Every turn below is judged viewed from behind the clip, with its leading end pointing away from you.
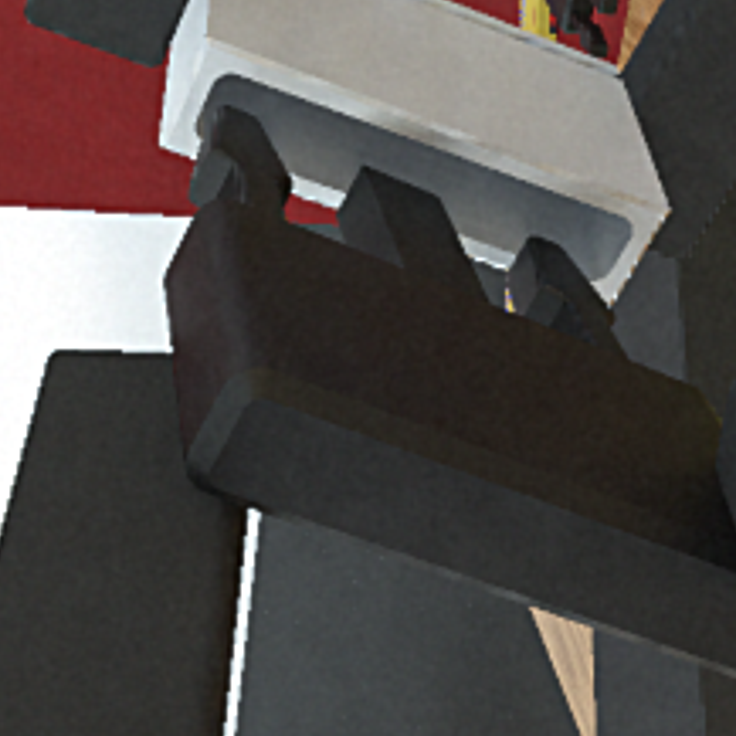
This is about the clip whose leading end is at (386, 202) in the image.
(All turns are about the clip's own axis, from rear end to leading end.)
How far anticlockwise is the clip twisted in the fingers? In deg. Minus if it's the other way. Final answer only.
-26
